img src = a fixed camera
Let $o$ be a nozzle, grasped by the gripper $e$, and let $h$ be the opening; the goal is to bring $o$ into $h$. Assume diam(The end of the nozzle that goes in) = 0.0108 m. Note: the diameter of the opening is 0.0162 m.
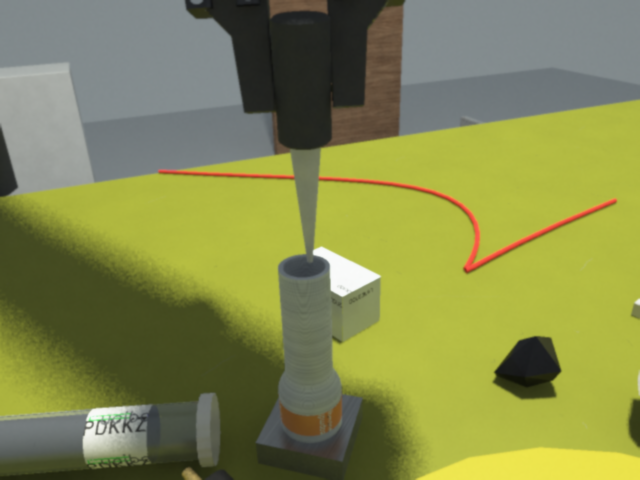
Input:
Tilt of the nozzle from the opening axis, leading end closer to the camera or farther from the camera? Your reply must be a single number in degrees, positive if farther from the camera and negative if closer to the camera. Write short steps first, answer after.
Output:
Leading end at (310, 261)
50 mm back along its center line: (304, 133)
If it were straight, that would be at (304, 129)
The difference has a component of 3.3 px closer to the camera
At about 0.83 px/mm, that's 3.3 / 0.83 = 4.0 mm
Its top leans asin(4.0 / 50) = 5° that way, so its leading end points farther from the camera
So: 5
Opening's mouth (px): (304, 266)
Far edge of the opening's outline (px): (303, 256)
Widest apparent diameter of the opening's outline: 43 px
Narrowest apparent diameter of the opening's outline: 21 px
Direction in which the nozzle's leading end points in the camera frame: [0.03, 0.85, 0.52]
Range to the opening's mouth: 20.7 cm
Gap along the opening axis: 2.5 mm
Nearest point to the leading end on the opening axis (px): (303, 260)
